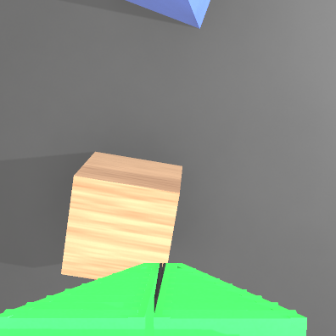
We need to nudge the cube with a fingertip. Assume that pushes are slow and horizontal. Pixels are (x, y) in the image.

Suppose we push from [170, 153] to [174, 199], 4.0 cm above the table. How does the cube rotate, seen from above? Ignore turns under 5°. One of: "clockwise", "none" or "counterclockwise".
clockwise
